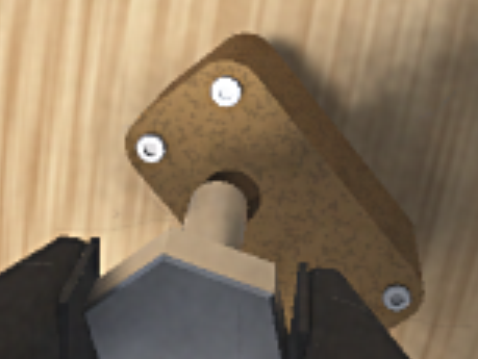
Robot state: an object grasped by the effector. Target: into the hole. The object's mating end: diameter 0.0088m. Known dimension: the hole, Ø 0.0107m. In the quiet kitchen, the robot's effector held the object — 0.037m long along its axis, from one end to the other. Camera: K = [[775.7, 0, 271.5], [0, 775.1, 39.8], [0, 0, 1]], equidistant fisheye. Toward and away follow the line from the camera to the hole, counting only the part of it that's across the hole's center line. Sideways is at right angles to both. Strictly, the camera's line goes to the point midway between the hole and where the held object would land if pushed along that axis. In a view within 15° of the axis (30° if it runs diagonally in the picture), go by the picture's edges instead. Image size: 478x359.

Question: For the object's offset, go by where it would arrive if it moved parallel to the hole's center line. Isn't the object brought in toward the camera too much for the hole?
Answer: Yes
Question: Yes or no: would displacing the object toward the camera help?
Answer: No
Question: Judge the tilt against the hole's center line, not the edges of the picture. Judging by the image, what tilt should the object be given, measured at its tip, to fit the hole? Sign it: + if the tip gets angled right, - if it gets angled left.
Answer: 4°
